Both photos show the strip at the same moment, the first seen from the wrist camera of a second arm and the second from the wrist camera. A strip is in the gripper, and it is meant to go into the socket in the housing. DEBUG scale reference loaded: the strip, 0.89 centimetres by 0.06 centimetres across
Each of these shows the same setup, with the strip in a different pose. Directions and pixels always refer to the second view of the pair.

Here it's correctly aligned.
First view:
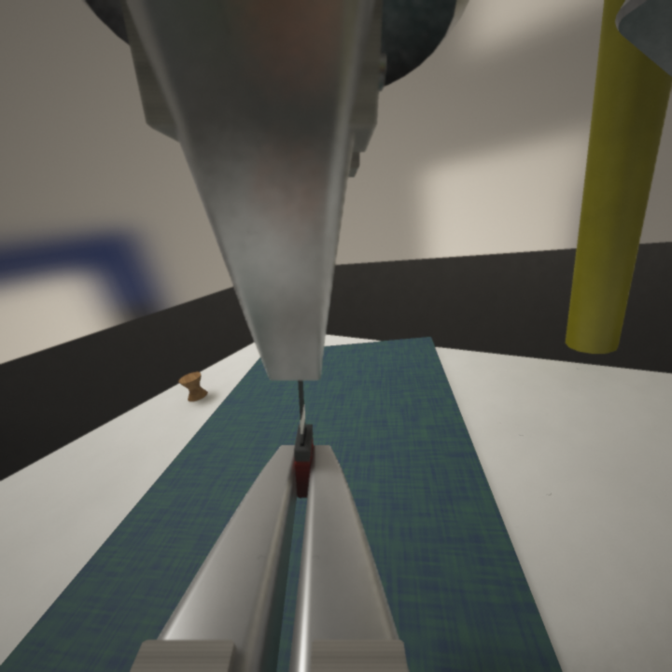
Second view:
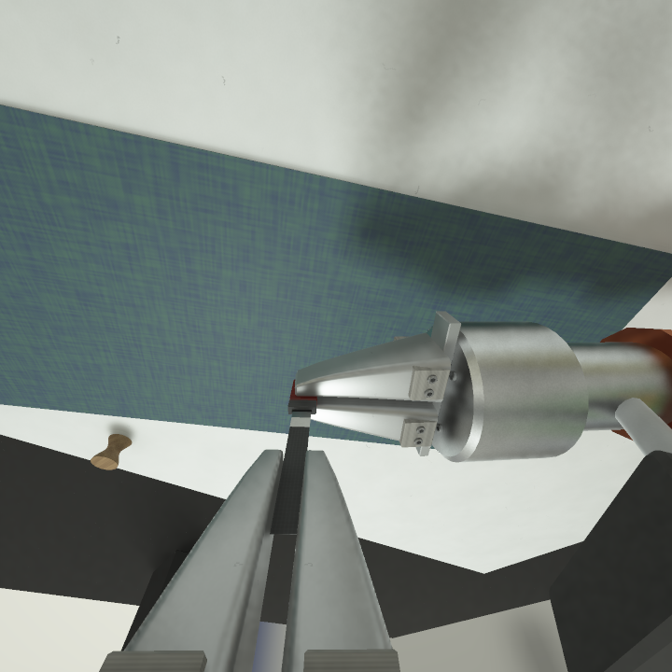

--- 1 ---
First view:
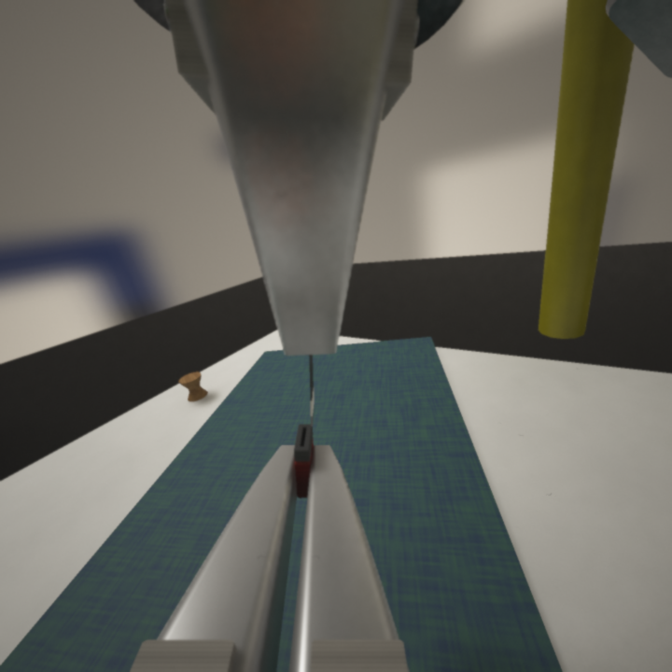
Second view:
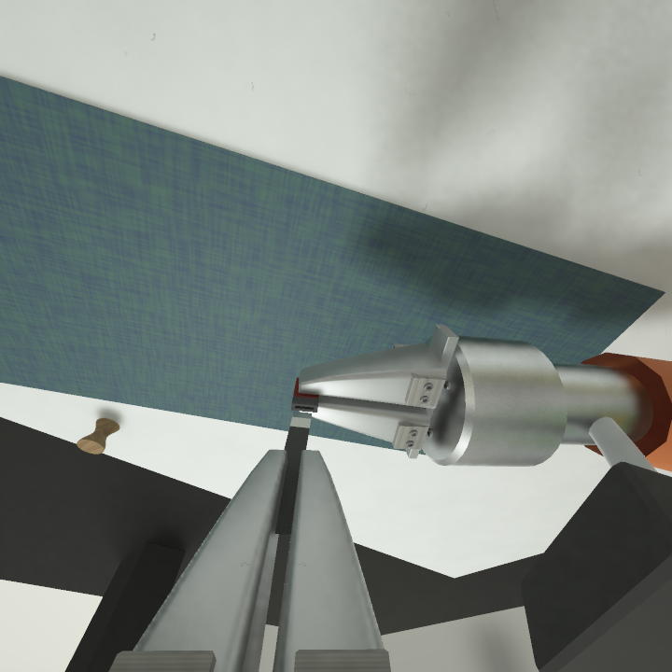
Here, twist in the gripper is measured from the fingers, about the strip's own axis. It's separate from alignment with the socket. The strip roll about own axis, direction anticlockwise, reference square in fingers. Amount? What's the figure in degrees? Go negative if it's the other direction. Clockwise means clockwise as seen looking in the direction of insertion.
-4

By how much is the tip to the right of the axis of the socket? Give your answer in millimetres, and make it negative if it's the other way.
-0.6

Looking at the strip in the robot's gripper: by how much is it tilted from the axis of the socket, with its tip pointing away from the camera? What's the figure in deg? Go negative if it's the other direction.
0

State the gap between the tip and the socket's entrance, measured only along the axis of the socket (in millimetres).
7.6 mm

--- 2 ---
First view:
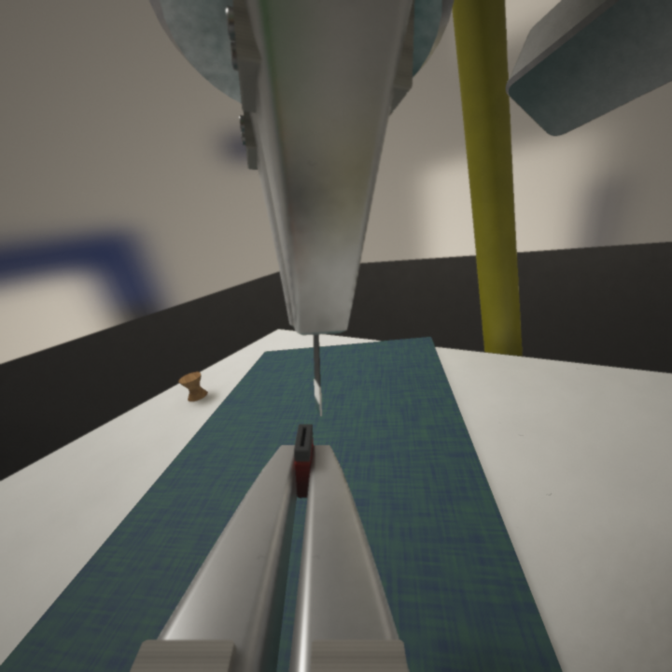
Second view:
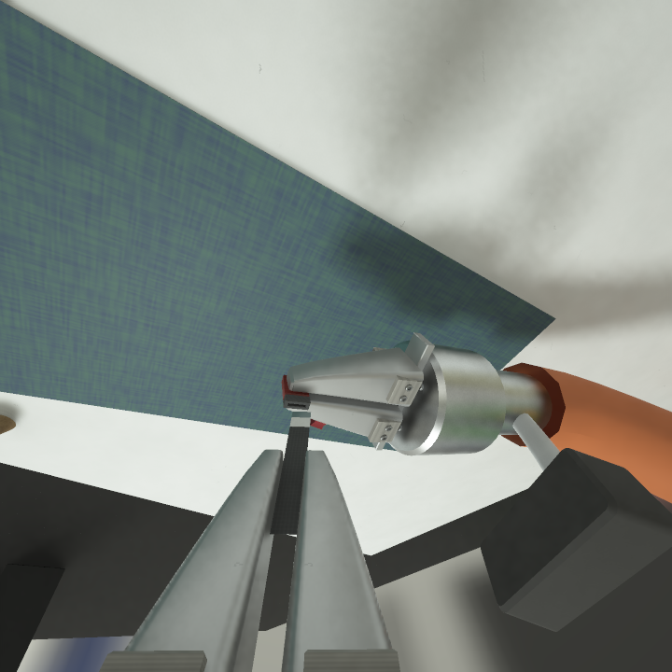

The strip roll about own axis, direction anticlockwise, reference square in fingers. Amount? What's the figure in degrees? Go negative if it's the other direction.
0

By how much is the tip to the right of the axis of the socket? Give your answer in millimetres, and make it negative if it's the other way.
1.8

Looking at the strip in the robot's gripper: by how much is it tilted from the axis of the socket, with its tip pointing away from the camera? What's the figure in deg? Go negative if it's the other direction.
3

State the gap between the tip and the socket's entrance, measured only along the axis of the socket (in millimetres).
11.2 mm

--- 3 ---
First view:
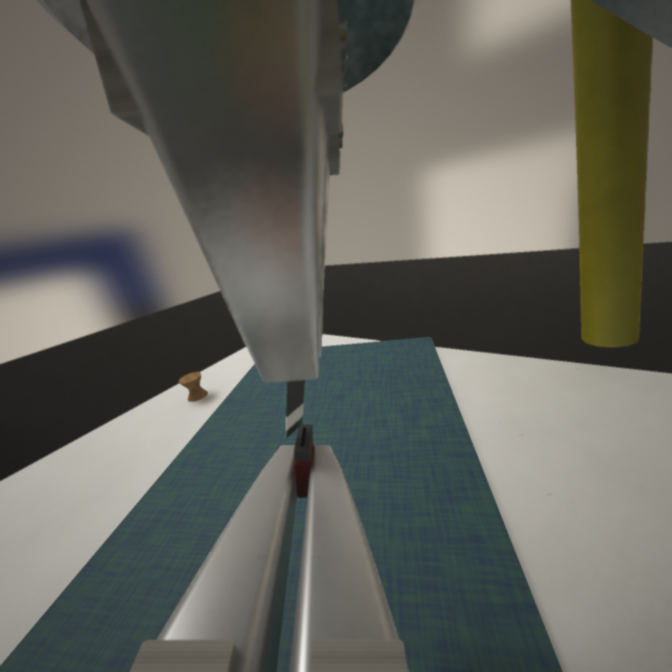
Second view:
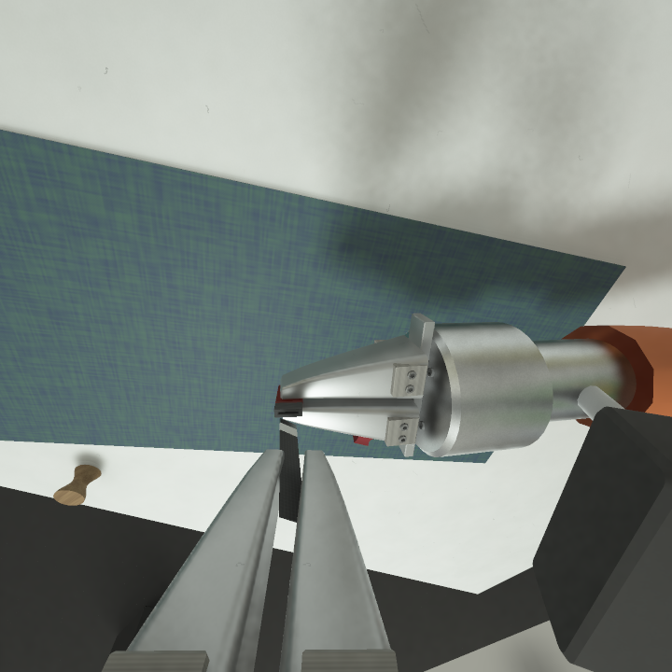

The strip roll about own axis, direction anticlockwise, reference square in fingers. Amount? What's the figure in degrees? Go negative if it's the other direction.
-30

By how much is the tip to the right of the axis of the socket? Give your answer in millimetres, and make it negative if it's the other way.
0.4

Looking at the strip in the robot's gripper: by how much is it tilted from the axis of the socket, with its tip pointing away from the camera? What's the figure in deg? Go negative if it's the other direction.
7

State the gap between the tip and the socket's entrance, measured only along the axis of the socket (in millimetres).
2.4 mm
